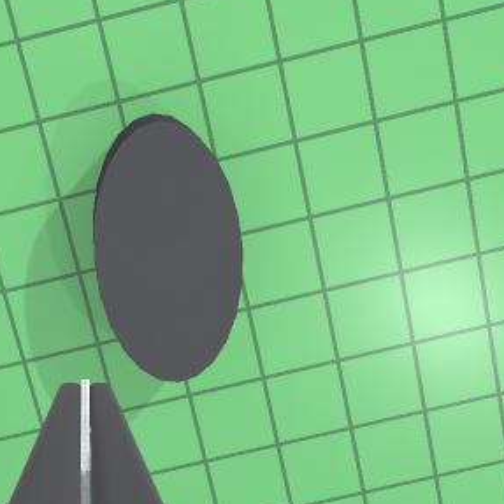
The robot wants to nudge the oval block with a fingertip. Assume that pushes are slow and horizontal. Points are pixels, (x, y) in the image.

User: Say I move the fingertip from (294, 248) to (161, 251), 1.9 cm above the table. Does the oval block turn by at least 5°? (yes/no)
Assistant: no
